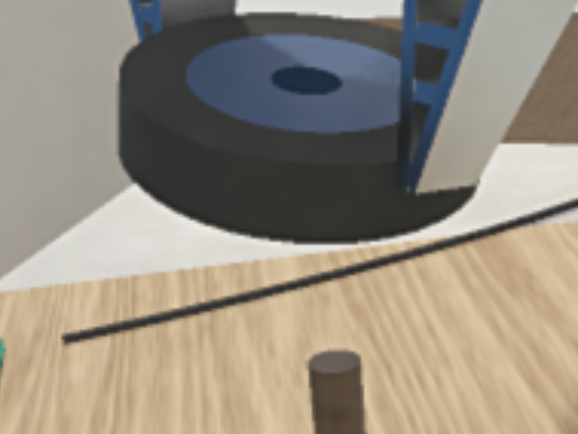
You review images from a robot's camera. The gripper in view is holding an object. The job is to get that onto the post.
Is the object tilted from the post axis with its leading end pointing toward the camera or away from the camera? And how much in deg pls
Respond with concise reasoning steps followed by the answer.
If it were straight, the object would be seen about 73° from end-on
It's seen about 65° from end-on
Its tail end leans 73 - 65 = 8° toward the camera, so its leading end points away from the camera
Answer: Away, 8 degrees

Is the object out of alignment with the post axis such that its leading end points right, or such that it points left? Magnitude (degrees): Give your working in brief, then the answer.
Leading end at x=298, y=158
10 mm back along its center line: x=305, y=89
If it were straight, that would be at x=291, y=86
The difference has a component of 13.0 px right
At about 7.46 px/mm, that's 13.0 / 7.46 = 1.7 mm
Its tail end leans asin(1.7 / 10) = 10° that way, so its leading end points left
Answer: Left, 10 degrees

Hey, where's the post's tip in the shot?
x=334, y=361

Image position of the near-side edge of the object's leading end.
x=298, y=247

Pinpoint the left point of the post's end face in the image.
x=307, y=363

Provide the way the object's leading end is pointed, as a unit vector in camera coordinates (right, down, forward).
[-0.05, 0.78, 0.62]

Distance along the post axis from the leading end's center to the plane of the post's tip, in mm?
32.3 mm

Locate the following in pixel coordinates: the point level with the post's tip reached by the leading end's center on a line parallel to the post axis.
x=316, y=368

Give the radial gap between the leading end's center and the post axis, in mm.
3.4 mm
